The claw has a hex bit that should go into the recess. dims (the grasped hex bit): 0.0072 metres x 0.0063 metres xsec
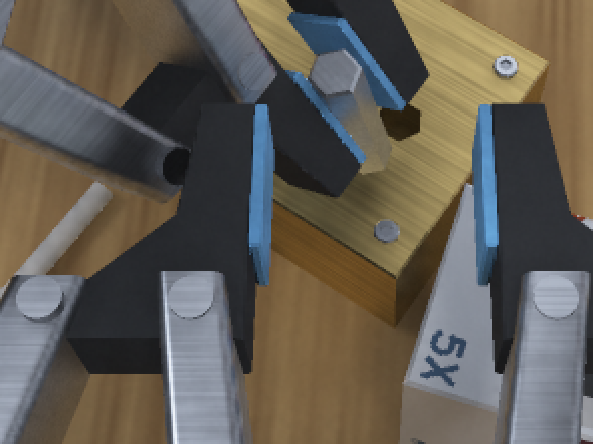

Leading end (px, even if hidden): (370, 153)
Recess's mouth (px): (400, 120)
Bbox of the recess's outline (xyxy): [379, 100, 420, 140]
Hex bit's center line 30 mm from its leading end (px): (341, 89)
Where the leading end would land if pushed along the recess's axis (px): (370, 170)
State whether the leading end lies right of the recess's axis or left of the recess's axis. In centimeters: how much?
Left, 0.47 cm
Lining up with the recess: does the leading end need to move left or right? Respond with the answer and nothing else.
Right
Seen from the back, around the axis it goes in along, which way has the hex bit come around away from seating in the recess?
Clockwise
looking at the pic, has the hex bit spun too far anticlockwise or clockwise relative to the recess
clockwise
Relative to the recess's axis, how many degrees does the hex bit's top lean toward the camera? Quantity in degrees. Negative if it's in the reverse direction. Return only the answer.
+8
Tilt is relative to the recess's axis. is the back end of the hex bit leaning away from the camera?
no
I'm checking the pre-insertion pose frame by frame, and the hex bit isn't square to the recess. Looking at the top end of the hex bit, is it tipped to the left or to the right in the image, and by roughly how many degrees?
To the left, about 7°
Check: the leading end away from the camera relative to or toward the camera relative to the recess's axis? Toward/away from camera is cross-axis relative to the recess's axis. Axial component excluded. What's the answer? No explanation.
Toward
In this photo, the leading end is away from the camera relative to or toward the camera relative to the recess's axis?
Toward
